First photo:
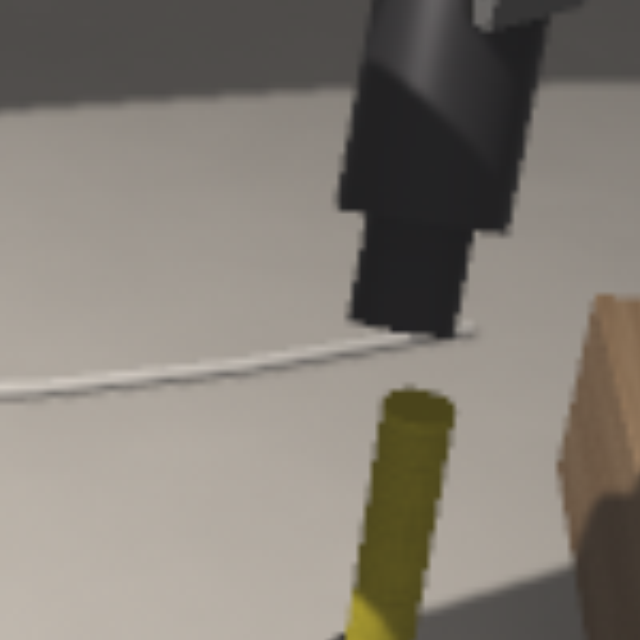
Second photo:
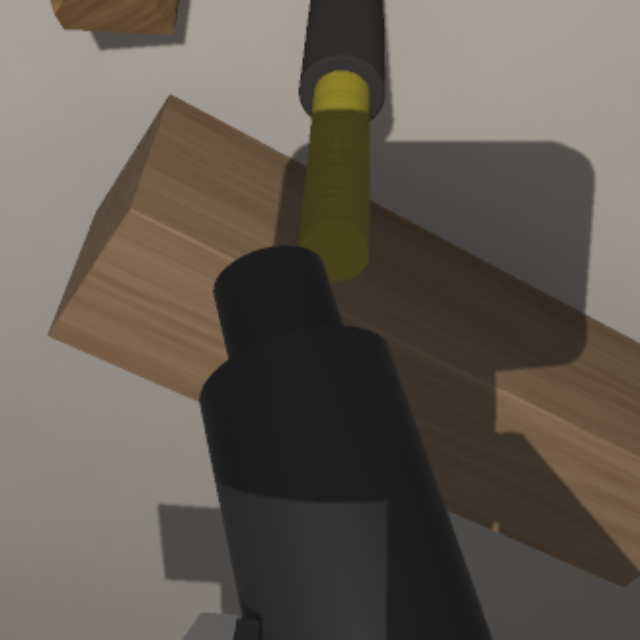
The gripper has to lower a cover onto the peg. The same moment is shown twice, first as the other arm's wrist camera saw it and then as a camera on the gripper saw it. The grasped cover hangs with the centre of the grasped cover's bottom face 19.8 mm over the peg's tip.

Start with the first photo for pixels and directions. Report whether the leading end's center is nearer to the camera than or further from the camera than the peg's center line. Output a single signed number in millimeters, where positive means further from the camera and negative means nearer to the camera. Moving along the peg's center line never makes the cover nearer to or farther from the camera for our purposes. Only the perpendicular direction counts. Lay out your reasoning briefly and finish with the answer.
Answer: The first photo: leading end at (400, 329), peg at (419, 406)
The second photo: leading end at (269, 278), peg at (333, 254)
Let g be the gap along the axis, d the offset away from the first photo's camera, and s the offset to the right in the first photo
s ≈ -4.6 mm
In the first photo it looks 10.7 mm out along the axis: 0.88 g + 0.48 d = 10.7
In the second photo it looks -8.7 mm across the axis (right is positive): 0.82 d - 0.57 s = -8.7
Solving: g = 19.7 mm, d = -13.8 mm
So: -13.8

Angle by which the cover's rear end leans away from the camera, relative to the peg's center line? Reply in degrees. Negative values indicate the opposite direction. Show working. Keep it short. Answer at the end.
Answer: If it were straight, the cover would be seen about 64° from end-on
It's seen about 87° from end-on
Its rear end leans 87 - 64 = 23° further from the camera, so its leading end points nearer to the camera
So: 23

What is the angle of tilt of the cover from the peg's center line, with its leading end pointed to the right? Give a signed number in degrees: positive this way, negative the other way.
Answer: -1
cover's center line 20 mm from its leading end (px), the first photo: (425, 195)
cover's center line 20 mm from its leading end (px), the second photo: (304, 408)
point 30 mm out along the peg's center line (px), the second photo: (325, 397)
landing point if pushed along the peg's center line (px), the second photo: (280, 193)
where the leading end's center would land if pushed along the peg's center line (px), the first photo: (381, 444)

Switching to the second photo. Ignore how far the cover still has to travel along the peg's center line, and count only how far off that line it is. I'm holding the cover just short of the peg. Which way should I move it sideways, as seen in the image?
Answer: Right.

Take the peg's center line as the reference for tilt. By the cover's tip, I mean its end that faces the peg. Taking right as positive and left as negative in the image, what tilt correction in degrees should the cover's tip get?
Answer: 19°

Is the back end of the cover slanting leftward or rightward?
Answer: It slants rightward.
